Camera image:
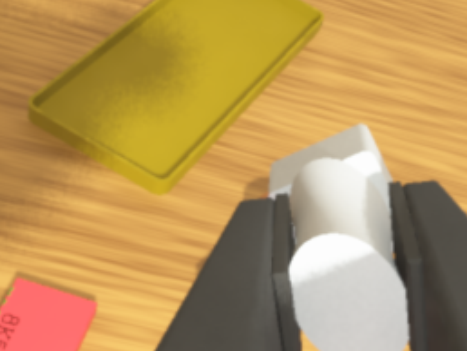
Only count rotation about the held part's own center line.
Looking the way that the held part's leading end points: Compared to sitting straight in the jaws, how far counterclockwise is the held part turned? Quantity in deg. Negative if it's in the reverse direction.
19
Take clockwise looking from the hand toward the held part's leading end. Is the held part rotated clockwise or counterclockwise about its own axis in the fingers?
Counterclockwise
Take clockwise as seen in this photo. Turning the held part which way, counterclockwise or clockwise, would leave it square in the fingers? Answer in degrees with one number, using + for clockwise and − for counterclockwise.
19
